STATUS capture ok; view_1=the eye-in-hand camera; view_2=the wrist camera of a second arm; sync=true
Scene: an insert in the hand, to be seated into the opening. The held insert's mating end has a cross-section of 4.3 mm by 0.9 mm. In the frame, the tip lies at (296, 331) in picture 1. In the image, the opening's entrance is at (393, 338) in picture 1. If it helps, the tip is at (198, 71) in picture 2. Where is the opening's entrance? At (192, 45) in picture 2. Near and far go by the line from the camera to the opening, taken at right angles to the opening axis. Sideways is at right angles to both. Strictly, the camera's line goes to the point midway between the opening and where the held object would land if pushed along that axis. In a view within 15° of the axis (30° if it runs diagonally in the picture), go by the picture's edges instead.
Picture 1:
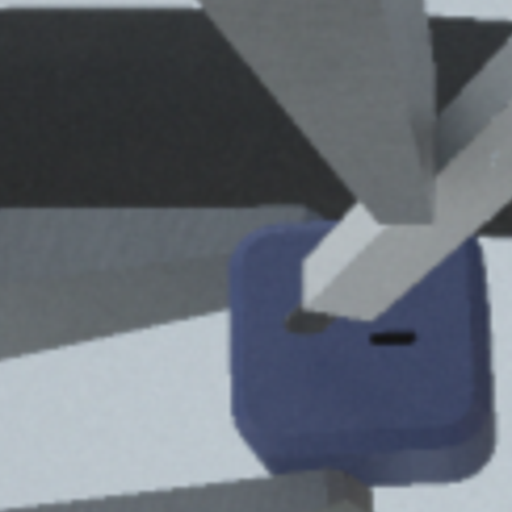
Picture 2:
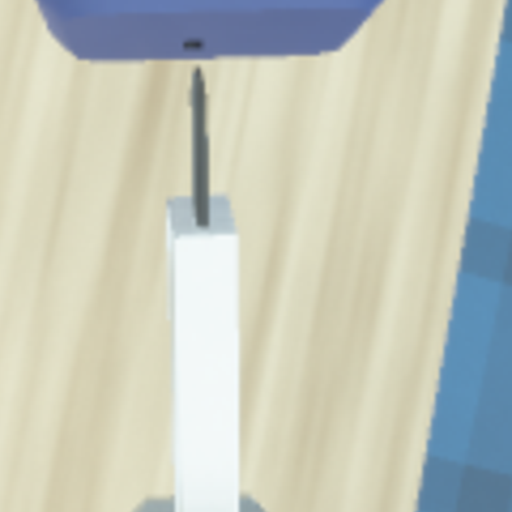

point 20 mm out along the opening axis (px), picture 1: (369, 262)
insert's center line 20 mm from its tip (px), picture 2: (202, 309)
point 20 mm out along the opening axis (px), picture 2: (201, 299)
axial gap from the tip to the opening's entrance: 3.3 mm
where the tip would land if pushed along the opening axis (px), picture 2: (197, 25)
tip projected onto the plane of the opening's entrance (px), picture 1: (302, 342)

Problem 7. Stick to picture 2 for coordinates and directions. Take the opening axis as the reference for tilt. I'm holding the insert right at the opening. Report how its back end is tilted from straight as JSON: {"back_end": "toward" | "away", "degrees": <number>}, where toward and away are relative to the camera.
{"back_end": "away", "degrees": 29}

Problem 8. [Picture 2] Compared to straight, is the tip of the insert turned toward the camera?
Yes

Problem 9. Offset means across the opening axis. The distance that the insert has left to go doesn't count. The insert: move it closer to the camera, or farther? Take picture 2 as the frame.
Farther

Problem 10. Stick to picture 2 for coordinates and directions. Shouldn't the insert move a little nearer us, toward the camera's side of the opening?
No
